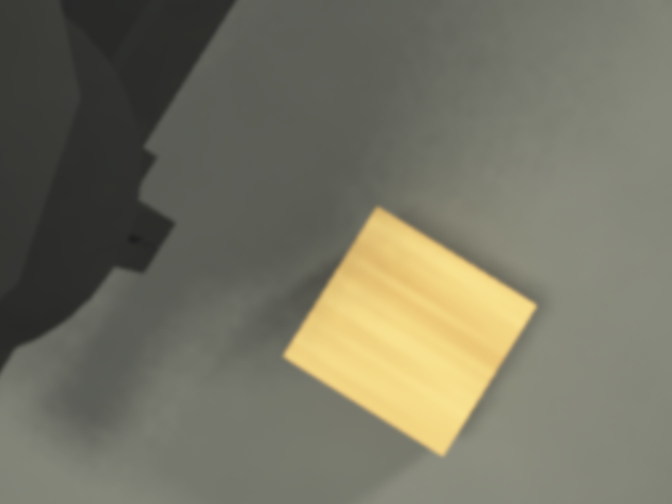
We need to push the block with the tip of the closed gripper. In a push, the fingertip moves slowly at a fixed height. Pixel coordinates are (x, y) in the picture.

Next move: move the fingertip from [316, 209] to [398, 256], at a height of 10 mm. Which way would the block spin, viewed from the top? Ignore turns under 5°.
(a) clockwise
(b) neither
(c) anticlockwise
a
